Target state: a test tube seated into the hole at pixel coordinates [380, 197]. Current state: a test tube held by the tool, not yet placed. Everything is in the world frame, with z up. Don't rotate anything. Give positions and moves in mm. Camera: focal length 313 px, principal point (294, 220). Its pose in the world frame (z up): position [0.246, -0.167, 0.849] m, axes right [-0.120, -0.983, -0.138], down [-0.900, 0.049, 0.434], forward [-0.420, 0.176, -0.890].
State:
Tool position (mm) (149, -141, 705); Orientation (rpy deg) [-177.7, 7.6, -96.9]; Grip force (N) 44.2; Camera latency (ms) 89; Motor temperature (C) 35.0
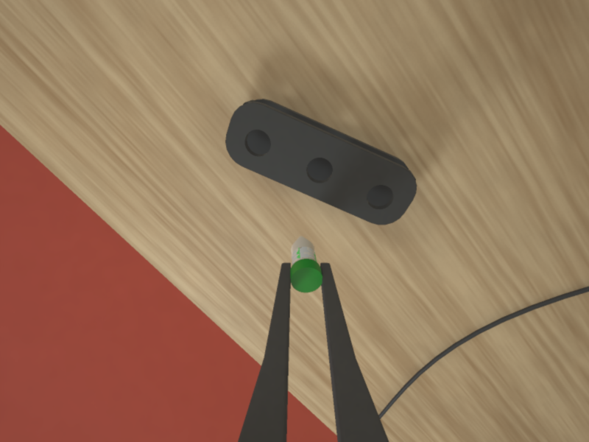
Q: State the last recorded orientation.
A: [-177.7, 7.6, -96.9]
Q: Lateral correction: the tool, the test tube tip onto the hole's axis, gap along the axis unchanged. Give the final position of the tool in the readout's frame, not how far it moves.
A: (171, -189, 705)
